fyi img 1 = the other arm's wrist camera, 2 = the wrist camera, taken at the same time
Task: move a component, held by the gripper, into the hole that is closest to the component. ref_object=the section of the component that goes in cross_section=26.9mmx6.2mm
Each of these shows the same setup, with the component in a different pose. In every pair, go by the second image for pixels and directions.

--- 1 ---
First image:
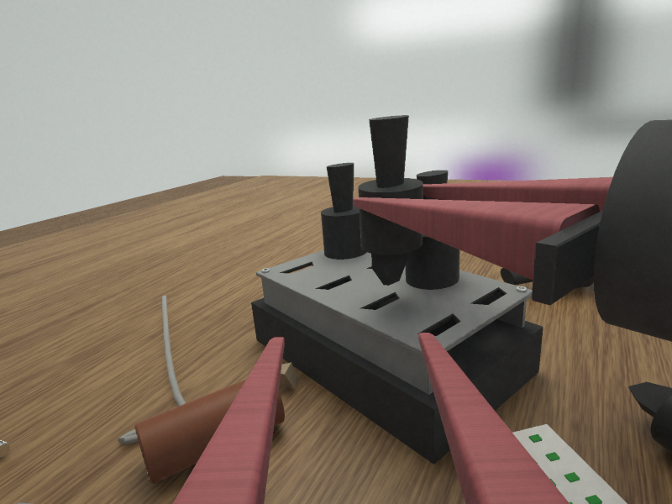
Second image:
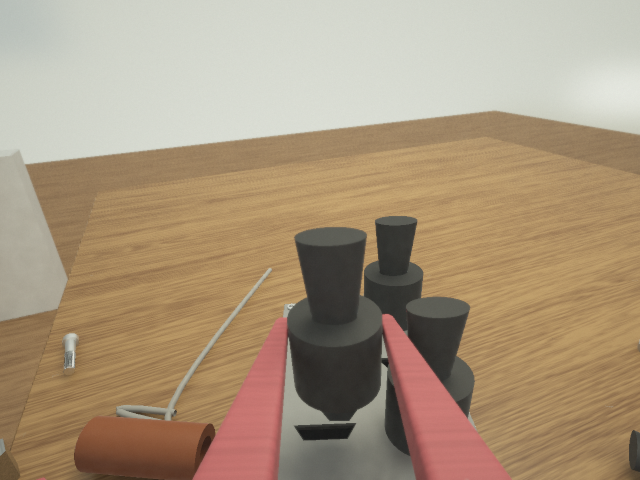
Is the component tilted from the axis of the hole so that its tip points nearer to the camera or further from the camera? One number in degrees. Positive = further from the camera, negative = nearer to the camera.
1.8

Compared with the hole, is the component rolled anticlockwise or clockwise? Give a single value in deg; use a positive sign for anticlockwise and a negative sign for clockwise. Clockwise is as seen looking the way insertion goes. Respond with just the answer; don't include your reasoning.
-2.8

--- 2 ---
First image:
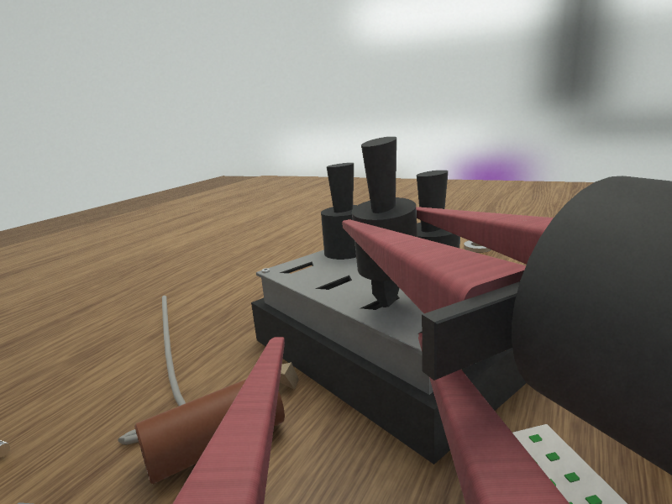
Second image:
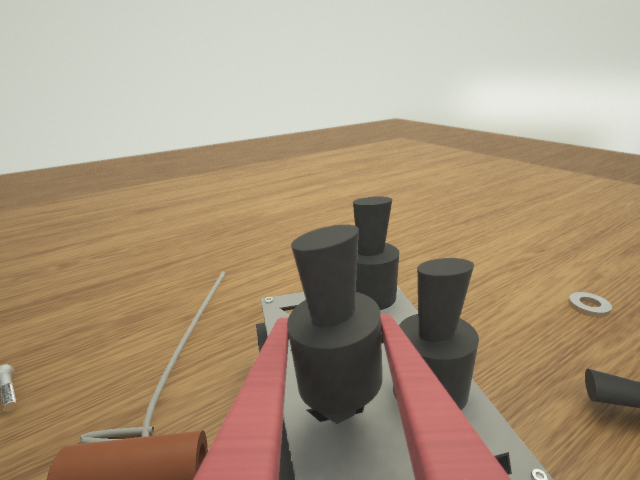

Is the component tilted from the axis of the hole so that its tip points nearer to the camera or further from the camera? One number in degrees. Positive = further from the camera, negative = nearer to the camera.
3.5

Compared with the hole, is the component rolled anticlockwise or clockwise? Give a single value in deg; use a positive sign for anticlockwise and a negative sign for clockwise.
11.7

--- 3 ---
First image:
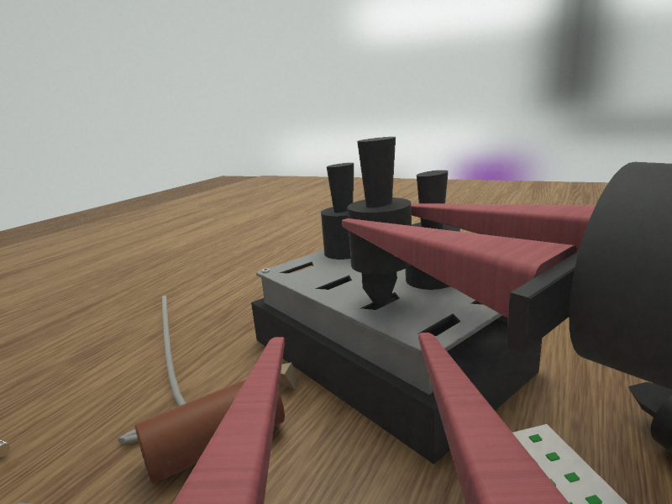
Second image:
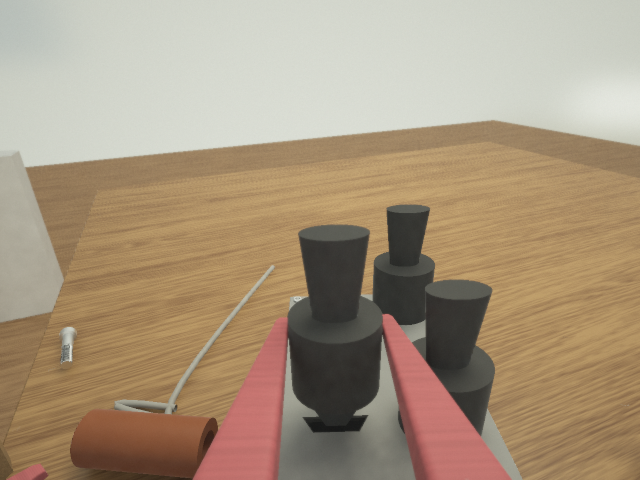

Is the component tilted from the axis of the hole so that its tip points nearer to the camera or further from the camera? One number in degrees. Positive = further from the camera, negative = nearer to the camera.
0.0

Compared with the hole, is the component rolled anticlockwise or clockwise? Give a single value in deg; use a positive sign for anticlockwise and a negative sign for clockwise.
0.0

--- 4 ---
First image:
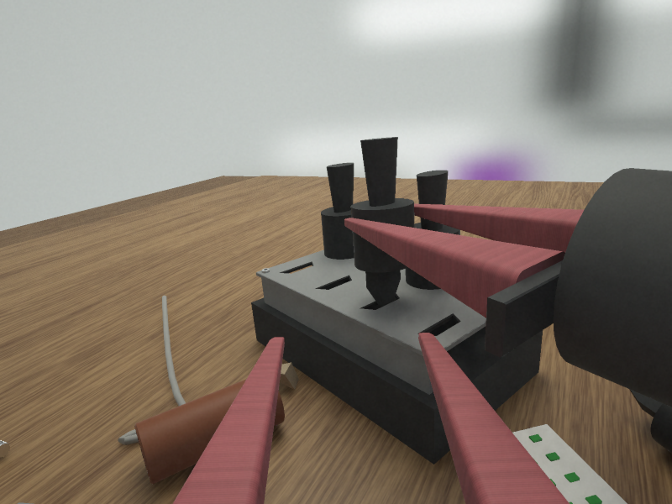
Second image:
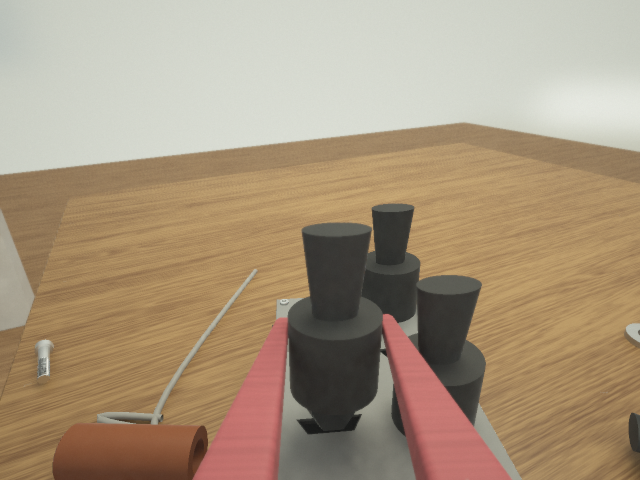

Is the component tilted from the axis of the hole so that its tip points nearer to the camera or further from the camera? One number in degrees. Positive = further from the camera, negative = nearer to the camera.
-2.6

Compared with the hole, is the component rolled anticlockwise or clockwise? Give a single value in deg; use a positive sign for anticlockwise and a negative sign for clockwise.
1.0

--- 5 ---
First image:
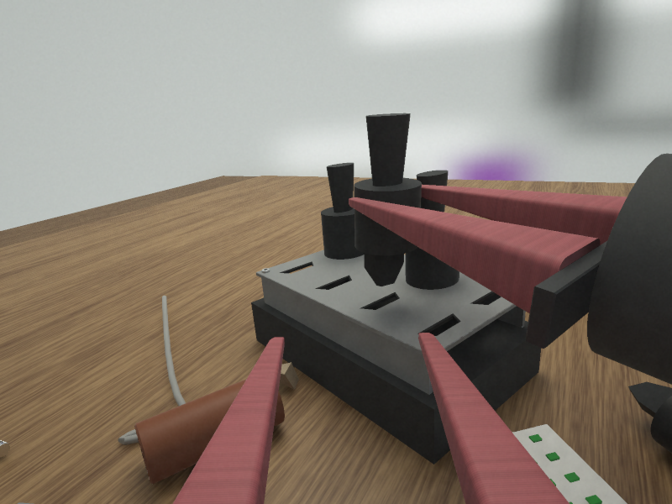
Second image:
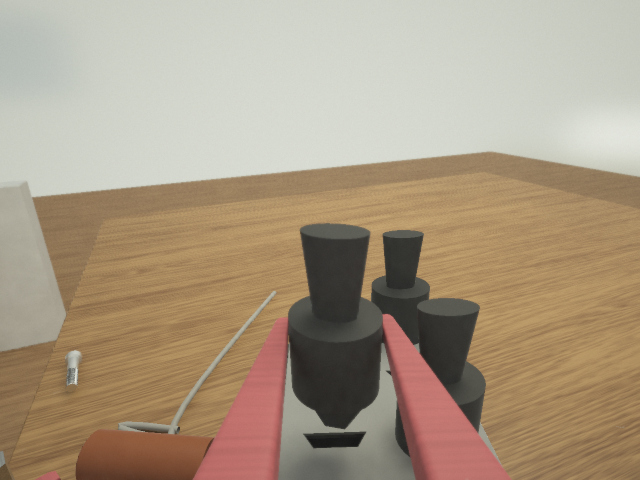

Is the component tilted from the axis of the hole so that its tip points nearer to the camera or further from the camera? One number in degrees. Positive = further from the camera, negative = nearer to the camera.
2.9

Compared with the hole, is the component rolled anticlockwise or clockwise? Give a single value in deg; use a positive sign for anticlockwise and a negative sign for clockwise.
-13.4
